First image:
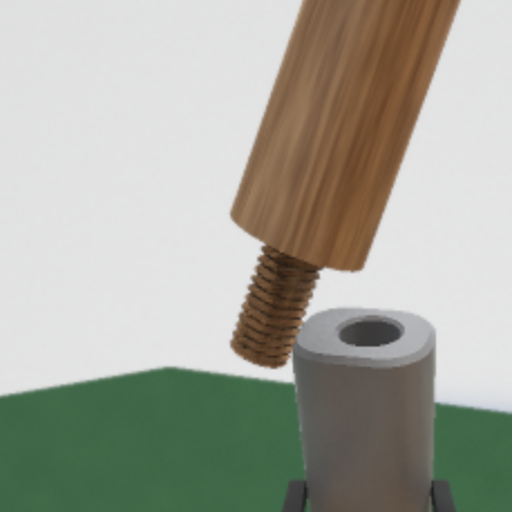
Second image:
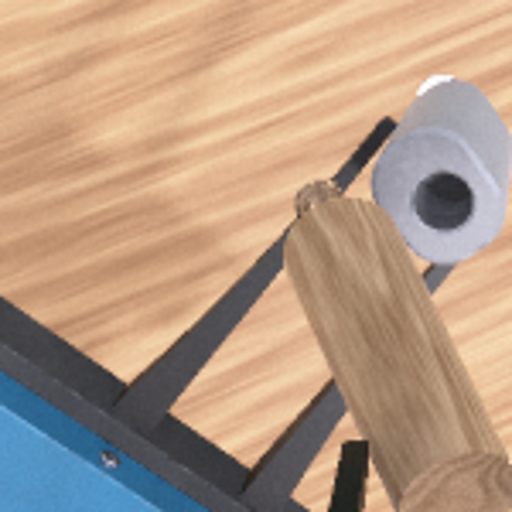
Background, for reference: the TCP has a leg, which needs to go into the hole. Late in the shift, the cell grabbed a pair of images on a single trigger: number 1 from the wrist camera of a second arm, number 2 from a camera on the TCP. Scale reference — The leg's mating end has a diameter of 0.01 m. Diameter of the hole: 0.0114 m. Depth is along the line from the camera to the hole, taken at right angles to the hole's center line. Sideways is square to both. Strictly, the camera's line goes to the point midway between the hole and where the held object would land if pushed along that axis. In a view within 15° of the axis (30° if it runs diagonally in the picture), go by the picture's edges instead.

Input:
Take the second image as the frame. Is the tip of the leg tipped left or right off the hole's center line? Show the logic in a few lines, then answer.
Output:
Tip at x=319, y=201
50 mm back along its center line: x=388, y=349
If it were straight, that would be at x=250, y=301
The difference has a component of 144.7 px right
At about 6.79 px/mm, that's 144.7 / 6.79 = 21.3 mm
Its tail end leans asin(21.3 / 50) = 25° that way, so its tip points left
Final answer: left
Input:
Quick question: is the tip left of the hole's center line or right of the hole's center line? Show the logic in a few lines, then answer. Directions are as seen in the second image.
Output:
Tip at x=319, y=201, hole at x=442, y=202
Gap along the axis ≈ 3.5 mm
Pushed straight in, it lands at x=322, y=196
Its miss has a component of 110.4 px left
Scale that way ≈ 5.31 px/mm
Offset = 110.4 / 5.31 = 20.8 mm
Final answer: left
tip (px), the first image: x=258, y=353
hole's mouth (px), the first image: x=369, y=330
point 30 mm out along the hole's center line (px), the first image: x=363, y=156
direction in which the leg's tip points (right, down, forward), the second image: [-0.33, -0.60, 0.73]
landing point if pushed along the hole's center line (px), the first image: x=261, y=372
